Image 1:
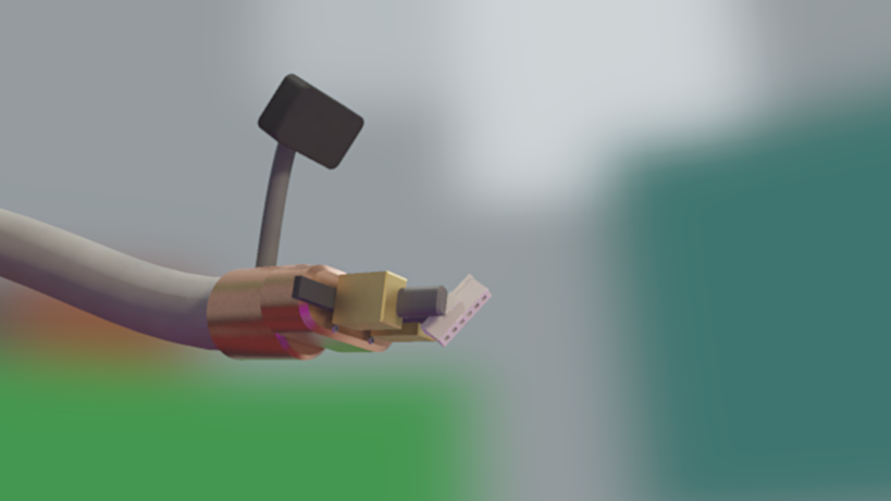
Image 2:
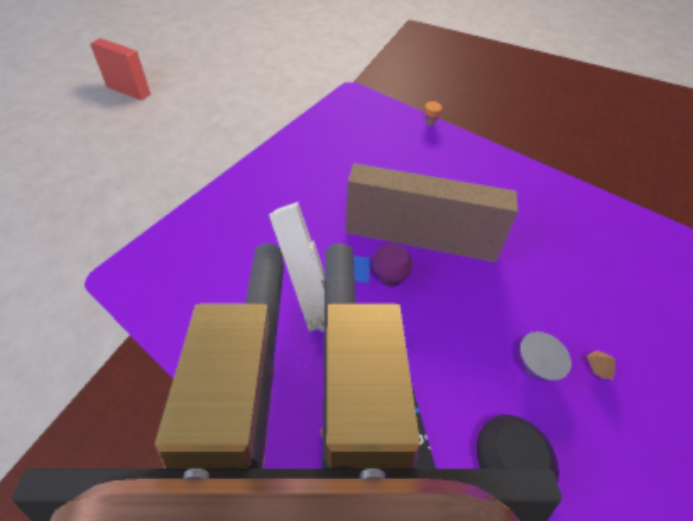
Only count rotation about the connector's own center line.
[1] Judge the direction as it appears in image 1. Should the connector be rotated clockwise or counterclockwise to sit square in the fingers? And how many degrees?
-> counterclockwise, 19°

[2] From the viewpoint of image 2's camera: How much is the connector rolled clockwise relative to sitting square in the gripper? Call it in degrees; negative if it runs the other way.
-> -19
